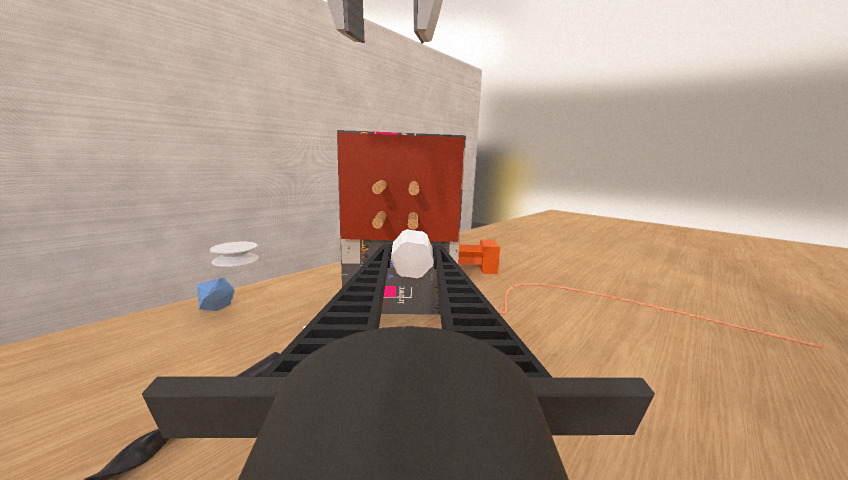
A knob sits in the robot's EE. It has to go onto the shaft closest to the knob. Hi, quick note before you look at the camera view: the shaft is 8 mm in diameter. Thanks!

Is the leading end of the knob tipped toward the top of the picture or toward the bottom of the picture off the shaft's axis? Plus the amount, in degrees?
11° up
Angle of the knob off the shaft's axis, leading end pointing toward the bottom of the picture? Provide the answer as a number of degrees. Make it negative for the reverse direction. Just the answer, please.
-11
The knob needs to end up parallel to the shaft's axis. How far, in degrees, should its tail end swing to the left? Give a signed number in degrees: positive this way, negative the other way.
0
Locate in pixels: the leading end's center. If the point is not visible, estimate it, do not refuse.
(412,246)
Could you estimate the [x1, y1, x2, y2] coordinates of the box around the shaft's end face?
[407, 219, 418, 229]
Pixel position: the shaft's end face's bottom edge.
(413,229)
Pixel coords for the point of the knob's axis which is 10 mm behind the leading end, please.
(412,255)
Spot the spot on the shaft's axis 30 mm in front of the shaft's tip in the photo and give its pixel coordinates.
(412,233)
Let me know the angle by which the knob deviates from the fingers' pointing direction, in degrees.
0
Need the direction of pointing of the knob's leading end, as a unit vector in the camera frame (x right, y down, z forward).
[-0.04, -0.43, 0.90]
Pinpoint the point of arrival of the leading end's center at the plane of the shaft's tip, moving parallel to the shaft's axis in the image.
(413,224)
